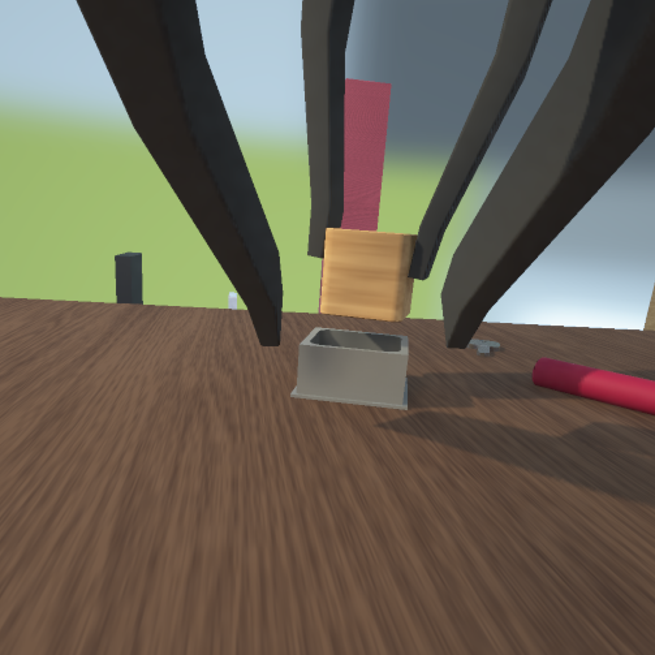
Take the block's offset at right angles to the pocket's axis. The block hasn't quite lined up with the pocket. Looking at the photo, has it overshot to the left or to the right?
It has overshot to the right.
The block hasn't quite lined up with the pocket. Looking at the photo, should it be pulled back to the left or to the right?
It should be pulled back to the left.
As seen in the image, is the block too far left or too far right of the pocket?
Too far right
